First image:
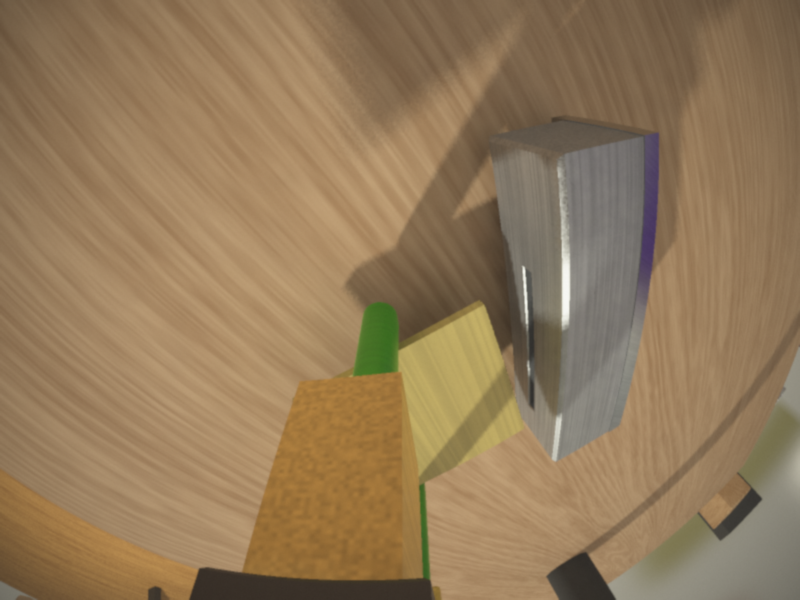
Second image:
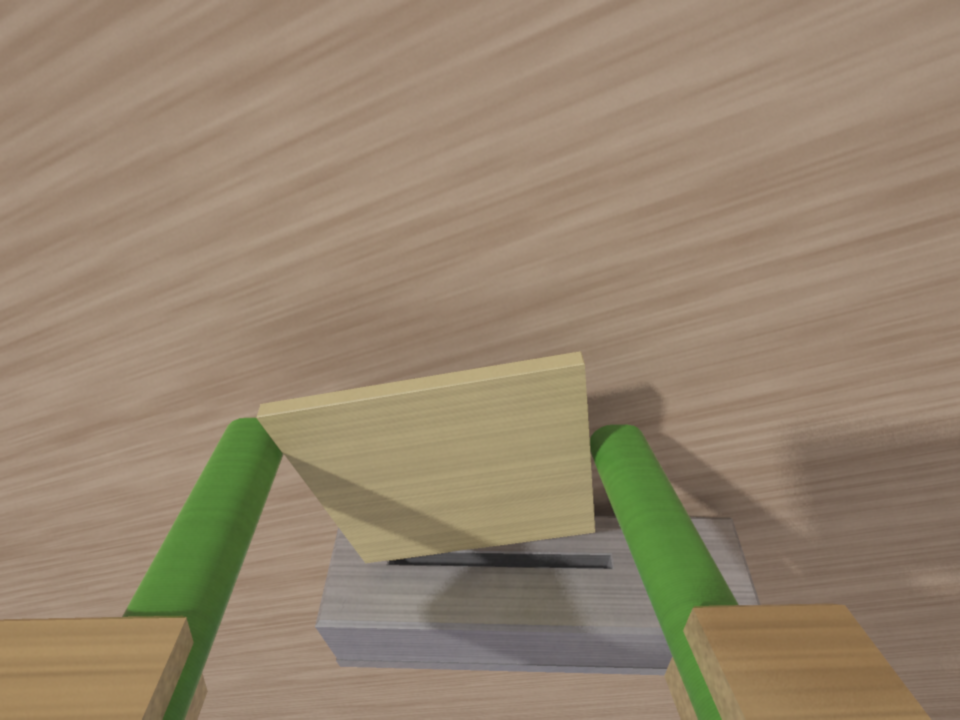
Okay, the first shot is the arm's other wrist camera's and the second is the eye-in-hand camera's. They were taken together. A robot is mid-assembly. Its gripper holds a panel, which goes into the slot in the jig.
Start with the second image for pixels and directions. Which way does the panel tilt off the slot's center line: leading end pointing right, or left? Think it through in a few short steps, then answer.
Leading end at [477, 542]
50 mm back along its center line: [429, 419]
If it were straight, that would be at [469, 417]
The difference has a component of 40.2 px left
At about 5.35 px/mm, that's 40.2 / 5.35 = 7.5 mm
Its tail end leans asin(7.5 / 50) = 9° that way, so its leading end points right
Answer: Right
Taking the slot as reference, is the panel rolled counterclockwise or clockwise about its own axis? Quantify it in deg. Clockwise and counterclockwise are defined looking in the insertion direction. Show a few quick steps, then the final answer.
Across its leading end, its midline runs from [366, 557] to [593, 526]
Matched to the slot, that would run from [367, 548] to [595, 536]
So it's rolled about 5° counterclockwise
Answer: Counterclockwise, 5°
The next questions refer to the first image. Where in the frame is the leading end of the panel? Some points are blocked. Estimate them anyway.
[506, 373]
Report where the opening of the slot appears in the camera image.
[530, 349]
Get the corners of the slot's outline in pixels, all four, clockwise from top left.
[523, 267], [530, 273], [533, 410], [528, 404]
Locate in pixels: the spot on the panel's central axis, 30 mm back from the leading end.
[424, 418]
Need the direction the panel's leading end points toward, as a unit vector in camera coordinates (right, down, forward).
[0.88, -0.47, 0.04]
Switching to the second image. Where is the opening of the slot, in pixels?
[499, 559]
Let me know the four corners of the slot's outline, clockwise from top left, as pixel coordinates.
[390, 550], [610, 554], [612, 568], [388, 564]
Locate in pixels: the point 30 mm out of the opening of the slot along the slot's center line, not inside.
[499, 500]
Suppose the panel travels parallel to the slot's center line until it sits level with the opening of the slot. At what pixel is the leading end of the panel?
[478, 559]
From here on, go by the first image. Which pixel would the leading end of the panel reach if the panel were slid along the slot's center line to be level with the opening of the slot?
[531, 361]
